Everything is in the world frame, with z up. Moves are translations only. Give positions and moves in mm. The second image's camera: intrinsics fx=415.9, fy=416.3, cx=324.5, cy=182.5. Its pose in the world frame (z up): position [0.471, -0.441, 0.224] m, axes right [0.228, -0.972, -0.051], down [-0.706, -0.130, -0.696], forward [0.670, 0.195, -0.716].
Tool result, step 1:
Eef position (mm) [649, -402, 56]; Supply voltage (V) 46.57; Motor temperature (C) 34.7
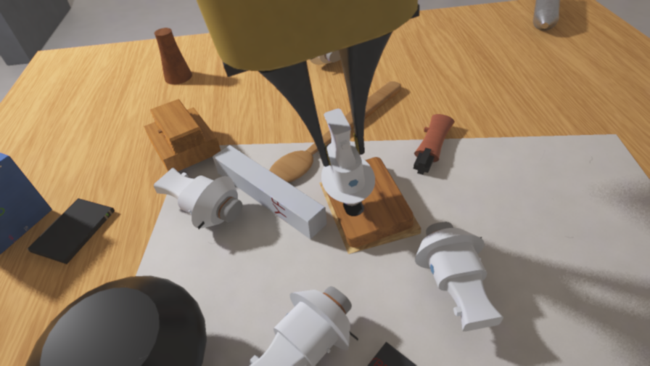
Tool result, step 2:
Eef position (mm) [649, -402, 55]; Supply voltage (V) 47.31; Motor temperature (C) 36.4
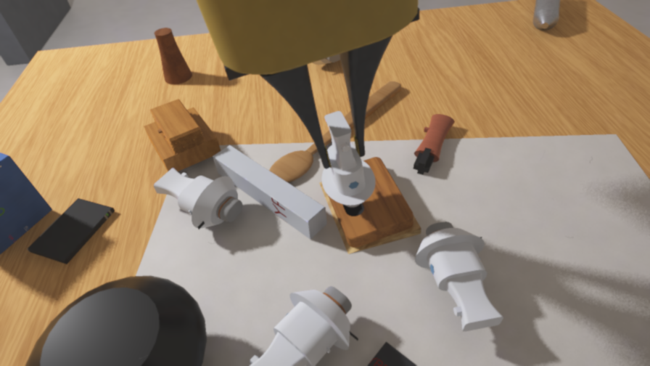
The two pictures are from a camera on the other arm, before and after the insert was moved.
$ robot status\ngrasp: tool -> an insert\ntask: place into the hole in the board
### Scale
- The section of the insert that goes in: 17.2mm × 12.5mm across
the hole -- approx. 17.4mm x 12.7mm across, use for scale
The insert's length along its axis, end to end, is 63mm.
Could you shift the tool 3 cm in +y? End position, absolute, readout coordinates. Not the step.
[649, -372, 55]
